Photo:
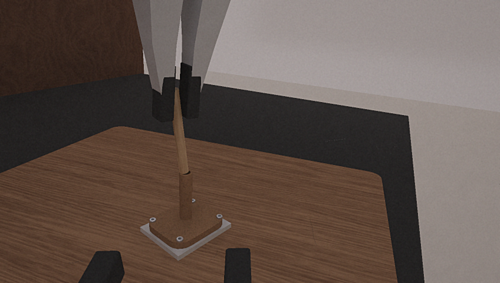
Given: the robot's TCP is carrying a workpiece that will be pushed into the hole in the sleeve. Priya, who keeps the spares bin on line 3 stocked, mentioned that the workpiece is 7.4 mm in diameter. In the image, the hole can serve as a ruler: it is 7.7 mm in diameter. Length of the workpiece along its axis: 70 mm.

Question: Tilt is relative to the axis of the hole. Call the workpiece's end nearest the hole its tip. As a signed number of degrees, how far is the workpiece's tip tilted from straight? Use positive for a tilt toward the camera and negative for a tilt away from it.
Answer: -8°

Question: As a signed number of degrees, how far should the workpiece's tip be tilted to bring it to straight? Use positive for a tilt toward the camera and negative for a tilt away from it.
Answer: +8°

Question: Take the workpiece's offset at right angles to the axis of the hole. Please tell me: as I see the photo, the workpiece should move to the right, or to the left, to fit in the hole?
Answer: To the right

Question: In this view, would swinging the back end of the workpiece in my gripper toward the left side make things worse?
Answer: Yes

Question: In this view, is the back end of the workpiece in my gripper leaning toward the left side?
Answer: Yes

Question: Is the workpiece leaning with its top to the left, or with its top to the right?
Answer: Top to the left
